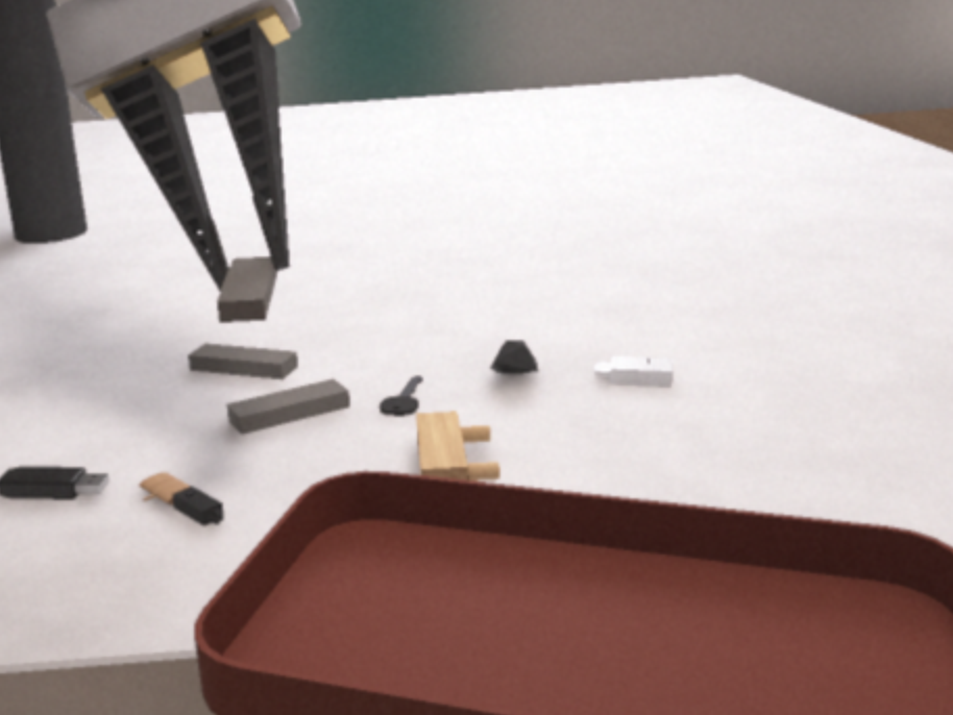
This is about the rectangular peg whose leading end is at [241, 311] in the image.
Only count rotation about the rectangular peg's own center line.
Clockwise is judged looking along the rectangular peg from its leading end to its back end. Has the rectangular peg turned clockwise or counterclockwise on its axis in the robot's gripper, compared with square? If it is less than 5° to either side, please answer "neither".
Clockwise
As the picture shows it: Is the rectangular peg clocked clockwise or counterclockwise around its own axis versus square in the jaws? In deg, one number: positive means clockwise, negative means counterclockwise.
19.7
